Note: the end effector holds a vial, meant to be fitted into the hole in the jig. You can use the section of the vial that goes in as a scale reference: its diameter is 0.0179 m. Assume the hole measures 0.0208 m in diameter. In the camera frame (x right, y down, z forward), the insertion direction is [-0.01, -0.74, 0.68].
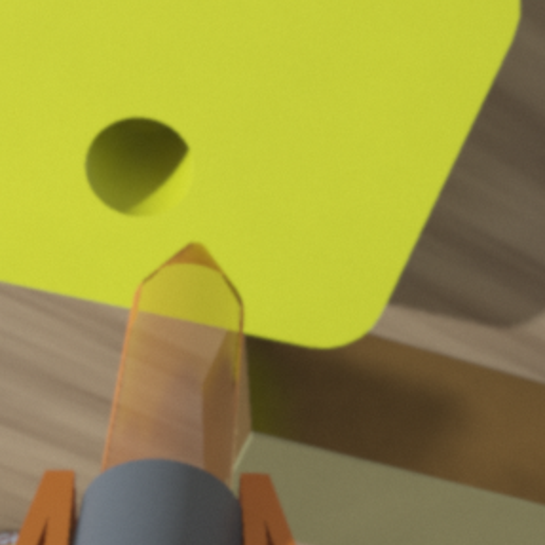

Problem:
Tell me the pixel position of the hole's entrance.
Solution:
(139, 168)
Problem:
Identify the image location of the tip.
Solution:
(195, 253)
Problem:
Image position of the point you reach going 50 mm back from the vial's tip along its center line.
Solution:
(168, 461)
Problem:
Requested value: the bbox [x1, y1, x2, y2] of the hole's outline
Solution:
[84, 117, 193, 216]
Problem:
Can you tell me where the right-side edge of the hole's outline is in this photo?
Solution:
(194, 169)
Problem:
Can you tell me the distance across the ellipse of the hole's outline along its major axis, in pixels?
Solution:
110 px
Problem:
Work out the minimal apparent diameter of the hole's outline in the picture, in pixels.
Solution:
99 px
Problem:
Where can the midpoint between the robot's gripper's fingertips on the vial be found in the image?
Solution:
(157, 499)
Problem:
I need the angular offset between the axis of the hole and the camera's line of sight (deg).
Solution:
30°
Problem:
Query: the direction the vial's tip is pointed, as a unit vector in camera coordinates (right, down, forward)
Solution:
[0.08, -0.74, 0.67]
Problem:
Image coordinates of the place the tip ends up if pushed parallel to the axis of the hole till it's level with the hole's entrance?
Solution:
(193, 151)
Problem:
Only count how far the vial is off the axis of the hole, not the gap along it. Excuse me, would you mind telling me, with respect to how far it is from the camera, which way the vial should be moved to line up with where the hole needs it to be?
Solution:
Farther from the camera
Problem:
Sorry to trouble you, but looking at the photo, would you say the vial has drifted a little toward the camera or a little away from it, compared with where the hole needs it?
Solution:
toward
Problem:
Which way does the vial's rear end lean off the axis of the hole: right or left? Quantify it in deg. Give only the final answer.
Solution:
Left, 5°
